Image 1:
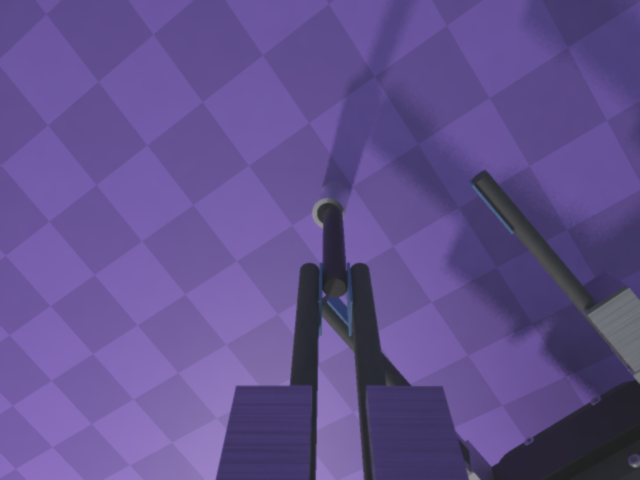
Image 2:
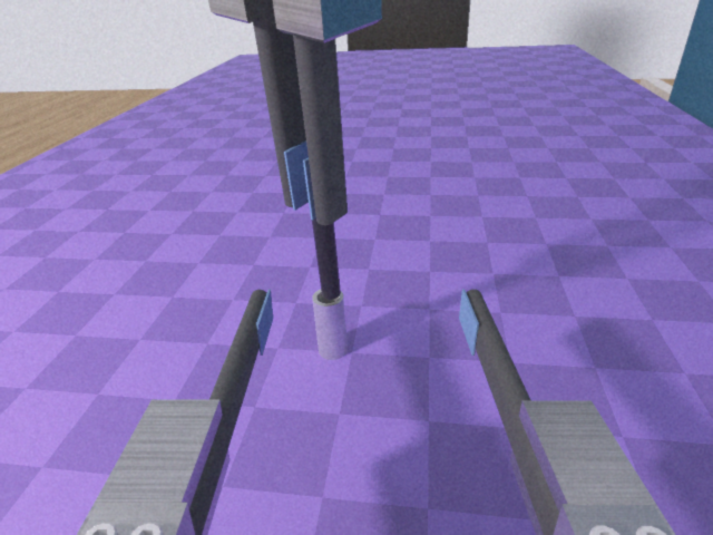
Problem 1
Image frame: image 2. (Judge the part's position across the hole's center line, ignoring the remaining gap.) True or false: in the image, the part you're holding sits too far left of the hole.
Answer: False

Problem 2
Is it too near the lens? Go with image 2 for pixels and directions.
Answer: Yes

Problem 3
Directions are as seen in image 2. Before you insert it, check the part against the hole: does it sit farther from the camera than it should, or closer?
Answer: Closer

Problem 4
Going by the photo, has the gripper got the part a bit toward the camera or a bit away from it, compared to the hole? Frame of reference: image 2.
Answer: A bit toward the camera, 2 mm.

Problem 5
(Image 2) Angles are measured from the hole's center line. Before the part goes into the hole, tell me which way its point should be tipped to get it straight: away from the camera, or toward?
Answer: Toward

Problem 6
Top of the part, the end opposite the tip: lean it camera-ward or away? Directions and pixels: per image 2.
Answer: Away
